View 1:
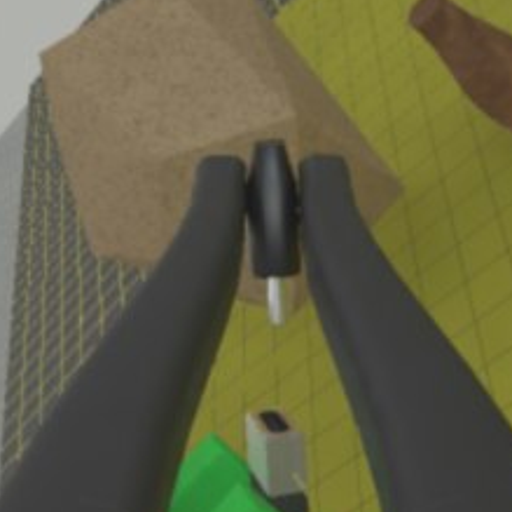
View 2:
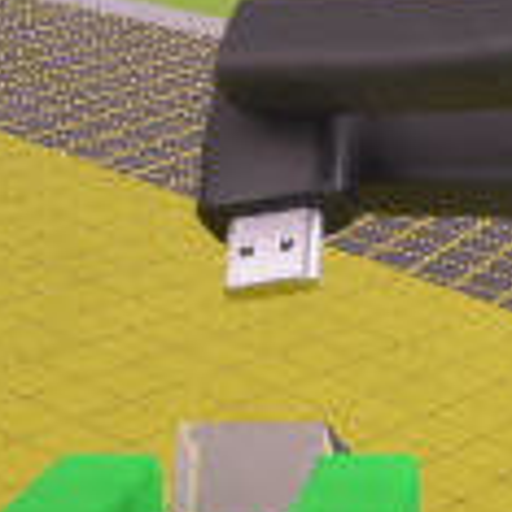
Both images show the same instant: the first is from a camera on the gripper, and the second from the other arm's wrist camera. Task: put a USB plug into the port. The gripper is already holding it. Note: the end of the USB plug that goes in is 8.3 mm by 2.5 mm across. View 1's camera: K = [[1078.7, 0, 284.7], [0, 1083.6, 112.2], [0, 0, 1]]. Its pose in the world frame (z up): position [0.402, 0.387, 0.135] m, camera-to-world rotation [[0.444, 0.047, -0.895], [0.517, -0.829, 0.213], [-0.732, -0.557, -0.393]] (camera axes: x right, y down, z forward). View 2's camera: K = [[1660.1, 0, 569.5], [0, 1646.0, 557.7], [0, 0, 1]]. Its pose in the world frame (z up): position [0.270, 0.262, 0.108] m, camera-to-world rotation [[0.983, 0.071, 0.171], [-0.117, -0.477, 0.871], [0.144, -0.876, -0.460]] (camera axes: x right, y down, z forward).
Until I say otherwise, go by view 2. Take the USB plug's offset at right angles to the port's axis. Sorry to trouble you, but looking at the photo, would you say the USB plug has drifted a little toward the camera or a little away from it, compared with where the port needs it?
away

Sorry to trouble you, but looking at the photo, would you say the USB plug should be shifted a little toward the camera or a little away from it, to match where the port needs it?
toward

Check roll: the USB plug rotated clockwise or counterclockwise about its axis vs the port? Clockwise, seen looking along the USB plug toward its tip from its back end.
clockwise

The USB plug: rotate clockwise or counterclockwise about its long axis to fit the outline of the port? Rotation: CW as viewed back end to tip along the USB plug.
counterclockwise

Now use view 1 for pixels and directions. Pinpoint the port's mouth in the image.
(274, 421)

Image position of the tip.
(279, 317)

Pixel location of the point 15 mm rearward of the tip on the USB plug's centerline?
(273, 210)

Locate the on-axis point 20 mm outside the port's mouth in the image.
(265, 281)

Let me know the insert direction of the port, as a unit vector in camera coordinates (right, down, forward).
[0.06, 0.99, 0.08]

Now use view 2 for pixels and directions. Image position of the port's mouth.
(257, 437)

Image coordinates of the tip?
(270, 290)

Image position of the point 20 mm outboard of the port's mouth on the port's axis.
(275, 223)

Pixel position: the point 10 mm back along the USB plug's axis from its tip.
(278, 190)

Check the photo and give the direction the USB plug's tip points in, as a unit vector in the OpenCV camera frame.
[0.00, 0.92, -0.38]

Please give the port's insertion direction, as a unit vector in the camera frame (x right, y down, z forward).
[0.00, 0.92, -0.38]

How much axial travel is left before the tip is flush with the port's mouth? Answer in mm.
15 mm

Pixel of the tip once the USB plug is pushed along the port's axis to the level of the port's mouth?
(257, 447)

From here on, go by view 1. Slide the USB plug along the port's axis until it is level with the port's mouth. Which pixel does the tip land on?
(286, 419)

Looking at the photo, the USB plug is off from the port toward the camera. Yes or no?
No

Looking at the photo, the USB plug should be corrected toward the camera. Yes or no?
Yes
